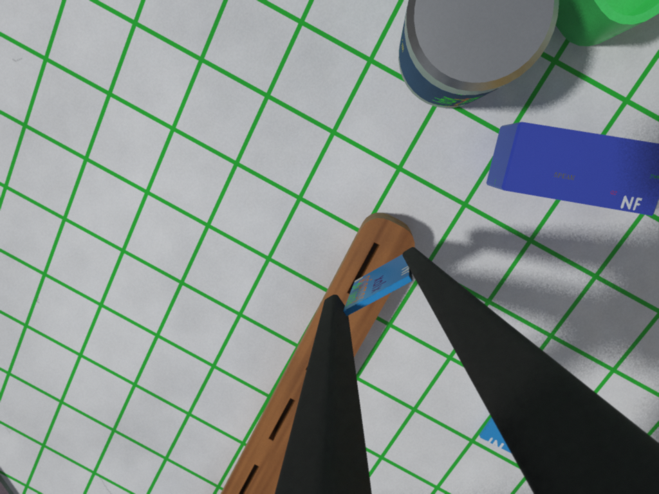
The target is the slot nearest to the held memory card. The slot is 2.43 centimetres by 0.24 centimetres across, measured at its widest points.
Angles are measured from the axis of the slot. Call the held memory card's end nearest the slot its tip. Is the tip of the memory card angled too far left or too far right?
Too far right
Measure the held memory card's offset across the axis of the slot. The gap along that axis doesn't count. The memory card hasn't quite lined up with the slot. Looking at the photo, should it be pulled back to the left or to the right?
It should be pulled back to the left.
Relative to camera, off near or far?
Near
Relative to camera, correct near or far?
Far
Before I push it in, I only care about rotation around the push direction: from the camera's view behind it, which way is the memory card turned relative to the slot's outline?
Clockwise
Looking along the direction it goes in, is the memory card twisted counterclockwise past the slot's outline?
No.
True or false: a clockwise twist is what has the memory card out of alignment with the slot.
True
